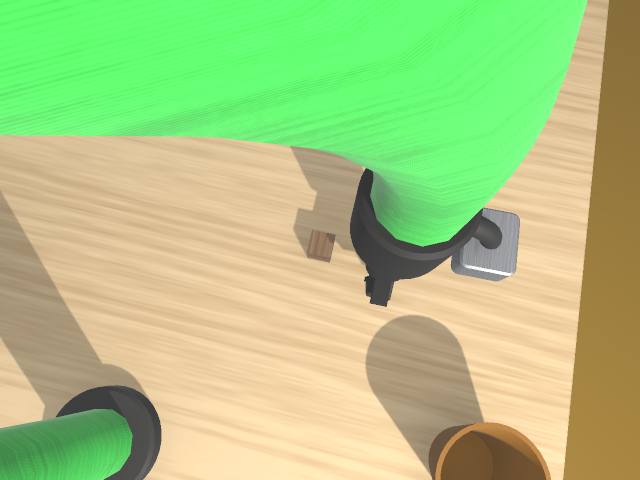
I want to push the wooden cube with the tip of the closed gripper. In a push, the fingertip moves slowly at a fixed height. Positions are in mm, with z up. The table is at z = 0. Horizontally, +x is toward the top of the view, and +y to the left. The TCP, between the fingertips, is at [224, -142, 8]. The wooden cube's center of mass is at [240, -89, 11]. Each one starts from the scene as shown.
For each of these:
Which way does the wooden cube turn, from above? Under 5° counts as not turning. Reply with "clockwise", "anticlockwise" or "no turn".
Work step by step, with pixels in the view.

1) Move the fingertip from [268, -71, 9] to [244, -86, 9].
Center of mass: [321, 246]
Path: [302, 218] to [318, 242]
The line of the push goes through the center of mass.
That leaves almost no lever to turn it.
Answer: no turn

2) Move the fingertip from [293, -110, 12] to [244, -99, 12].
Center of mass: [321, 246]
Path: [342, 192] to [331, 241]
Looking along the push, its line passes 9 mm left of the center of mass.
Pushing on the left turns it clockwise.
Answer: clockwise
